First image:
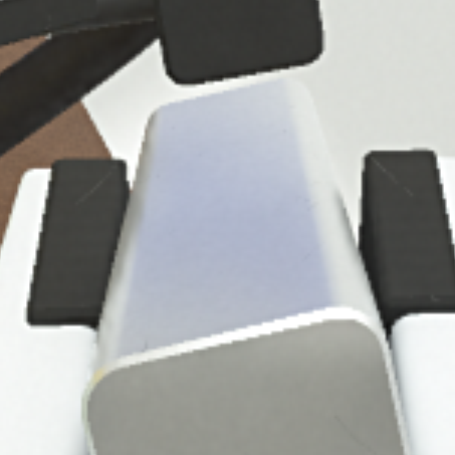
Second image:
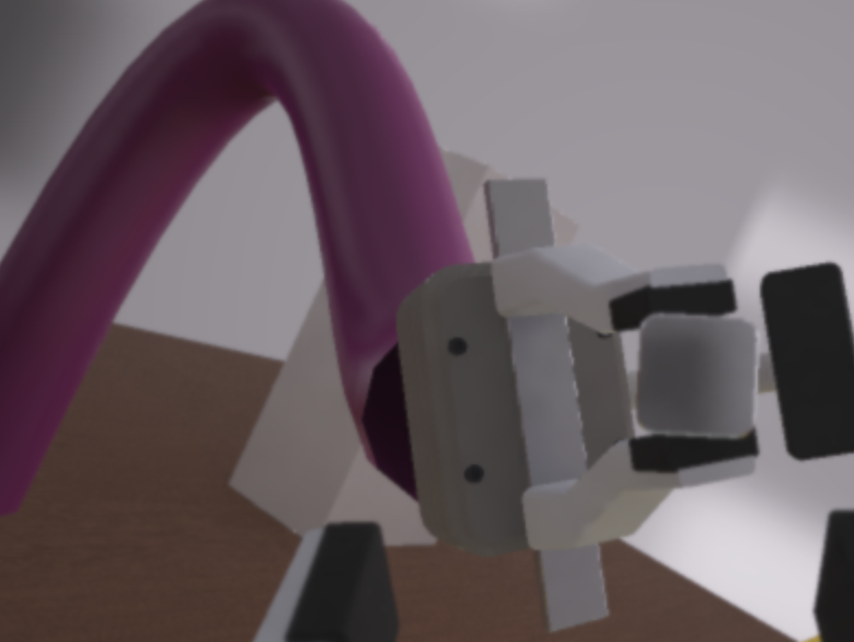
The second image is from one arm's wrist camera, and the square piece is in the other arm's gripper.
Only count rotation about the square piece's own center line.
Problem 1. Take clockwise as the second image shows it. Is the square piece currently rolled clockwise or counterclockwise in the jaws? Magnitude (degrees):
Clockwise, 11°
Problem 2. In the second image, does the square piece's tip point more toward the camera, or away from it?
Toward
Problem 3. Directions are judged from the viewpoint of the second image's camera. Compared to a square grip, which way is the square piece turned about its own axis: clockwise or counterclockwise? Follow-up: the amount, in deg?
Clockwise, 11°
